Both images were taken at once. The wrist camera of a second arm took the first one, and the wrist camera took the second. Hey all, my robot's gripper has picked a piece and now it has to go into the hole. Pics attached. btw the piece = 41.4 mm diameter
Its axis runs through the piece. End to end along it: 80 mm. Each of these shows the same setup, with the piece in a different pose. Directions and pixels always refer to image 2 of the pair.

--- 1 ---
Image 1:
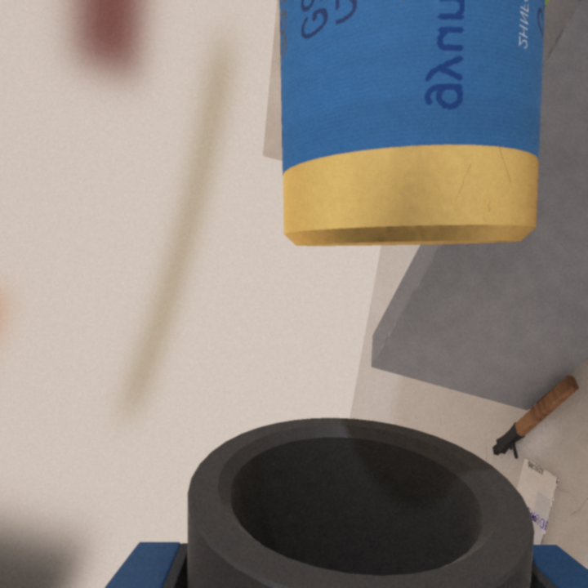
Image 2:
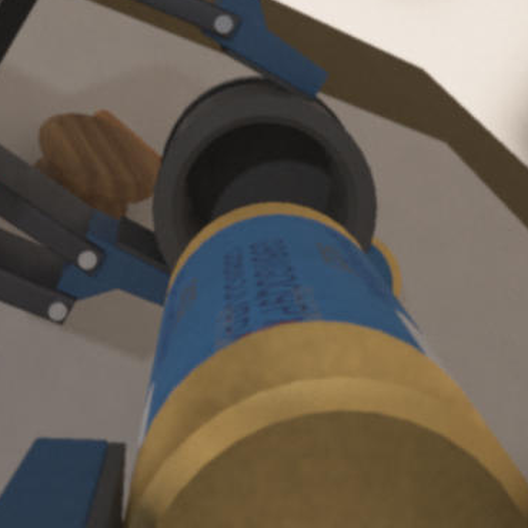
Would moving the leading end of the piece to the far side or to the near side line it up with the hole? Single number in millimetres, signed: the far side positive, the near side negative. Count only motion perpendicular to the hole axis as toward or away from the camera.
-8.5

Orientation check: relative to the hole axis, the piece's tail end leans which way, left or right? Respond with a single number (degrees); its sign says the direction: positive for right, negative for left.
+1

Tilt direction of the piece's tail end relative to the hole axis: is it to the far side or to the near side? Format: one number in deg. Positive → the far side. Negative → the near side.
-2

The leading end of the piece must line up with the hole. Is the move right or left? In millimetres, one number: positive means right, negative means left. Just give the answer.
+2.1
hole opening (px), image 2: [265, 208]
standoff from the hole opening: 41.1 mm

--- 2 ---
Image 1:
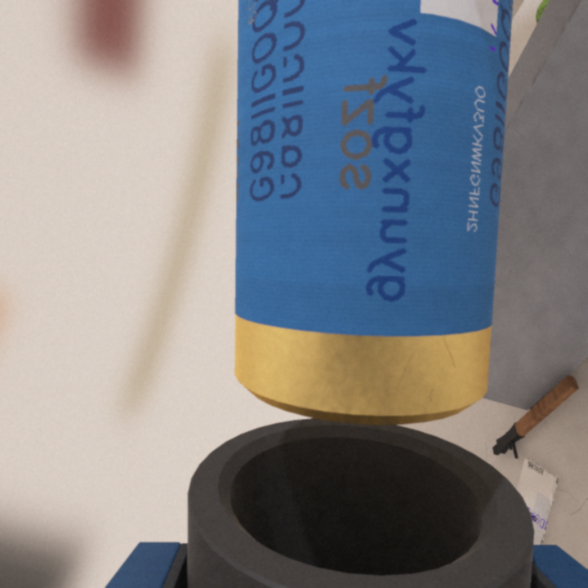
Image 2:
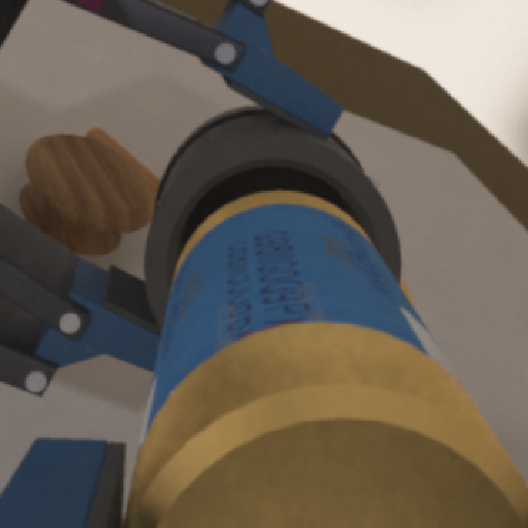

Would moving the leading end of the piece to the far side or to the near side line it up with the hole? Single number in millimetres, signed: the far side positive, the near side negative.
0.0

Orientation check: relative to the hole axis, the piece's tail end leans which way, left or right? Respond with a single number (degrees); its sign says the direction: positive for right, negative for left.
0

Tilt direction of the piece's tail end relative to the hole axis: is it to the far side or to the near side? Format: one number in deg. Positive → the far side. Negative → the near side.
0

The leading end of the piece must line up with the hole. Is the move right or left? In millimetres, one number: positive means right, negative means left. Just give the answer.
0.0
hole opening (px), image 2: [273, 265]
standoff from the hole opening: 17.2 mm

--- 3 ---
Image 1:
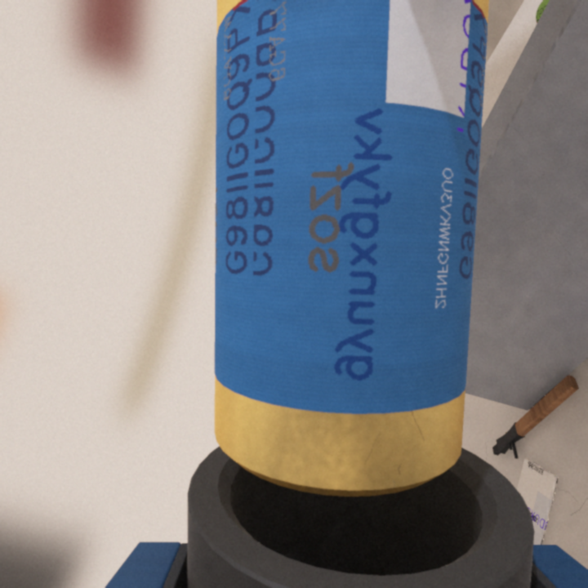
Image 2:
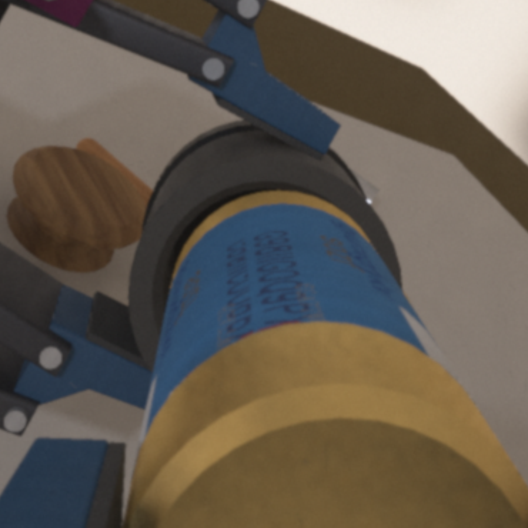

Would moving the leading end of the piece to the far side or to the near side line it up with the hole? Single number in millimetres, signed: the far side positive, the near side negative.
+2.3

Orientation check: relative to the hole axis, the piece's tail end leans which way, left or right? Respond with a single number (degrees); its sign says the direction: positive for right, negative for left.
0

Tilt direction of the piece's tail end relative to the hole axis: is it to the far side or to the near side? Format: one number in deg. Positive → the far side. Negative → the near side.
0

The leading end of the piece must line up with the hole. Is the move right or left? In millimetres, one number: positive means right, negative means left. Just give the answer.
-2.3
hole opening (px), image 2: [266, 295]
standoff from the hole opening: 7.2 mm
